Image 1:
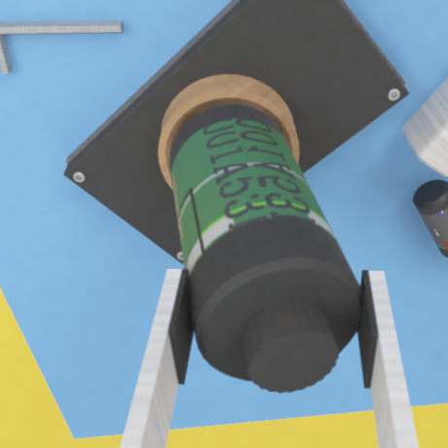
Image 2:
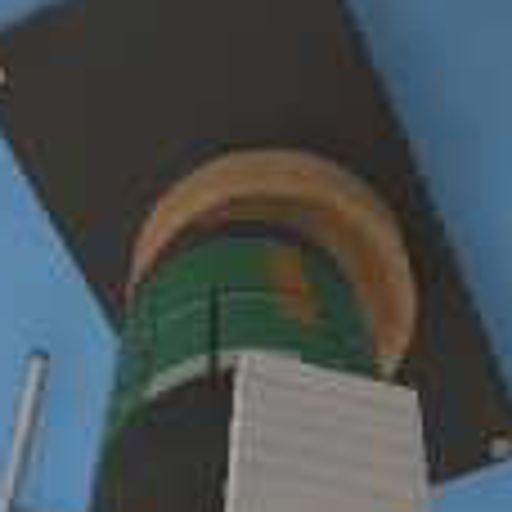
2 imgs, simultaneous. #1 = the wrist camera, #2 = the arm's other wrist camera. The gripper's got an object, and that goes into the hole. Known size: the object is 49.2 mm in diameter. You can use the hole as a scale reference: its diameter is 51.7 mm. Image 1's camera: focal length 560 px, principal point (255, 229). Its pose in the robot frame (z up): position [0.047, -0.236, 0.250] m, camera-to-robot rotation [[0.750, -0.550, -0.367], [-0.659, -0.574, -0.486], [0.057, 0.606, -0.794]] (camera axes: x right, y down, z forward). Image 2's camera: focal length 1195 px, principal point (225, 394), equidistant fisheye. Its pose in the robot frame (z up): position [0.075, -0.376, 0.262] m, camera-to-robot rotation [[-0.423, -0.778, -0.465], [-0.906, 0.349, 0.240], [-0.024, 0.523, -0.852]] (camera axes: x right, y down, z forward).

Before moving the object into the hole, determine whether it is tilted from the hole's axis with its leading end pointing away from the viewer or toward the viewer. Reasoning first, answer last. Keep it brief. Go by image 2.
If it were straight, the object would be seen about 29° from end-on
It's seen about 21° from end-on
Its tail end leans 29 - 21 = 8° toward the viewer, so its leading end points away from the viewer
Final answer: away

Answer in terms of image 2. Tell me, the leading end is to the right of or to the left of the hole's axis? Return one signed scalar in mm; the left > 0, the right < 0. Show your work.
Leading end at (243, 331), hole at (271, 312)
Gap along the axis ≈ 10.6 mm
Pushed straight in, it lands at (243, 307)
Its miss has a component of 27.7 px to the left
Scale that way ≈ 4.67 px/mm
Offset = 27.7 / 4.67 = 5.9 mm
Final answer: 5.9

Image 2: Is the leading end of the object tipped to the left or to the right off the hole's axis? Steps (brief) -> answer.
Leading end at (243, 331)
10 mm back along its center line: (244, 349)
If it were straight, that would be at (242, 355)
The difference has a component of 1.9 px to the right
At about 5.03 px/mm, that's 1.9 / 5.03 = 0.4 mm
Its tail end leans asin(0.4 / 10) = 2° that way, so its leading end points to the left
Final answer: left
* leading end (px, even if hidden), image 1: (227, 157)
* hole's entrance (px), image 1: (229, 156)
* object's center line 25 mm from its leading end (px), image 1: (238, 189)
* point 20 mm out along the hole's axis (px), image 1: (230, 181)
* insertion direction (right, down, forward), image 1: [-0.06, -0.61, 0.79]
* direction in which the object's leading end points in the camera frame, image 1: [-0.20, -0.59, 0.78]
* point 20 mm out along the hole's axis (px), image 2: (272, 358)
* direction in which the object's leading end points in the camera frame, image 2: [-0.01, -0.40, 0.92]
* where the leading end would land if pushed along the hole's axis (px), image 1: (227, 144)

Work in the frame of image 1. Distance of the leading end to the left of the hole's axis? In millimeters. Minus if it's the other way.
0.6

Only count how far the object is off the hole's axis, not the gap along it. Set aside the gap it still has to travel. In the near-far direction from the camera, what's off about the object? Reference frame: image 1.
It's too near the camera.

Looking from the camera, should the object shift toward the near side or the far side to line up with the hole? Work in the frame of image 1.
Far side
